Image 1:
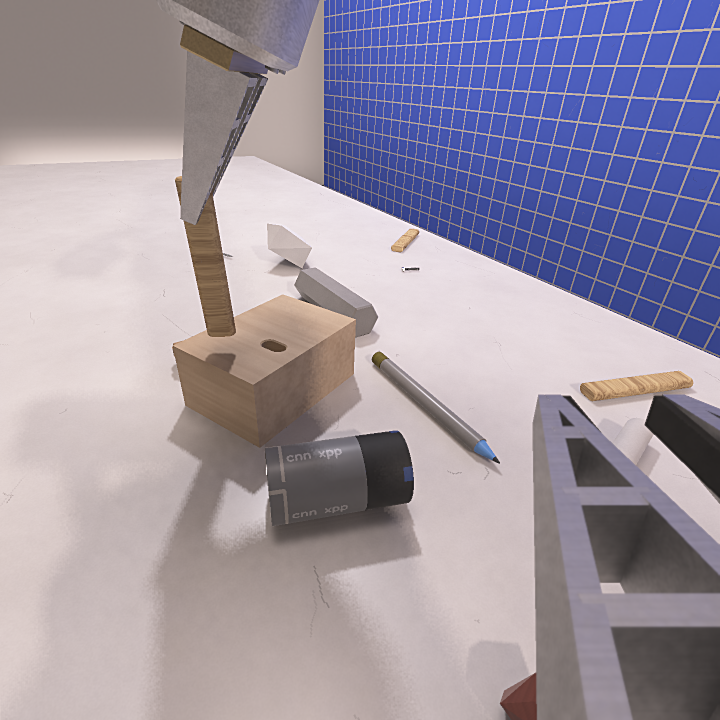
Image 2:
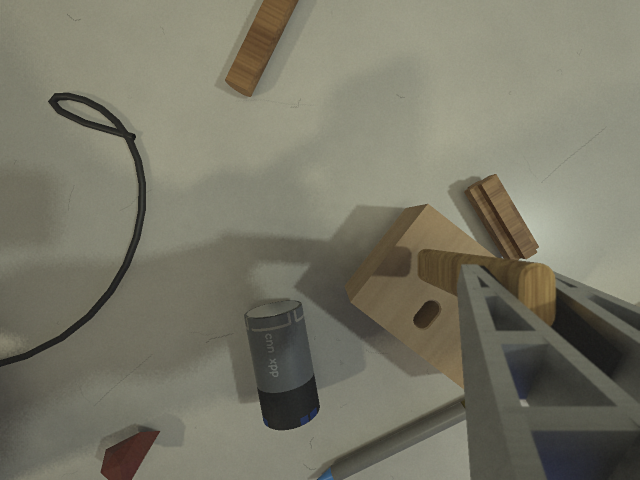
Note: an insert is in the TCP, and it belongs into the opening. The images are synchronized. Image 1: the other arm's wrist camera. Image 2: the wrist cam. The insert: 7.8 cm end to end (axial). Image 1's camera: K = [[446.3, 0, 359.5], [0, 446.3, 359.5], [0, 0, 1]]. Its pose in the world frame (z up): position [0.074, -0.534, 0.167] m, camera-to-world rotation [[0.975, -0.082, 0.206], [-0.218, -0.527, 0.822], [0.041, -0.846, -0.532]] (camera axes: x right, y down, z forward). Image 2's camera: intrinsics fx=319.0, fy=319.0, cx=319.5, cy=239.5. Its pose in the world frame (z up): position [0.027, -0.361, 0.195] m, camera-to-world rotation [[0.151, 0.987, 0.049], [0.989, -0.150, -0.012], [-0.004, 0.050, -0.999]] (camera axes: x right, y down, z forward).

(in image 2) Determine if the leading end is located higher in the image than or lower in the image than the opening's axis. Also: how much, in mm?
higher, 25.8 mm
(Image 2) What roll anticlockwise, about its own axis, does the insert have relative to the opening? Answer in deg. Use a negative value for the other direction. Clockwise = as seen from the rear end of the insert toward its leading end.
38
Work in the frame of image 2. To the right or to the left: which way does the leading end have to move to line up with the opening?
right
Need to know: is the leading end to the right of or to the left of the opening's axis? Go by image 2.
left
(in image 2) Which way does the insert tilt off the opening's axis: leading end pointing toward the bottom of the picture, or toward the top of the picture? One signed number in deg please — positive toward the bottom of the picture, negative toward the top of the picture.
2
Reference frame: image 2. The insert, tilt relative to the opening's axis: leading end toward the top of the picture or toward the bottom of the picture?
down
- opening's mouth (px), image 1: (273,345)
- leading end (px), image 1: (222,333)
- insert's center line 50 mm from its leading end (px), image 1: (204,240)
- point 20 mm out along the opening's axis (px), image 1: (271,312)
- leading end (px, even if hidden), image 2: (425,264)
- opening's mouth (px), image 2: (426,314)
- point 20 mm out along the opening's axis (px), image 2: (442,328)
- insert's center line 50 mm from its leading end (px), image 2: (476,279)
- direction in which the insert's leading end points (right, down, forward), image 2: [0.02, -0.01, 1.00]
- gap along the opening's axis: 9.5 mm
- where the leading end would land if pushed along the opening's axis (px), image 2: (418,262)
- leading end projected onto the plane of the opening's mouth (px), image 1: (224,349)
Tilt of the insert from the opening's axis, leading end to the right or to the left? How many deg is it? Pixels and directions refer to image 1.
right, 2°
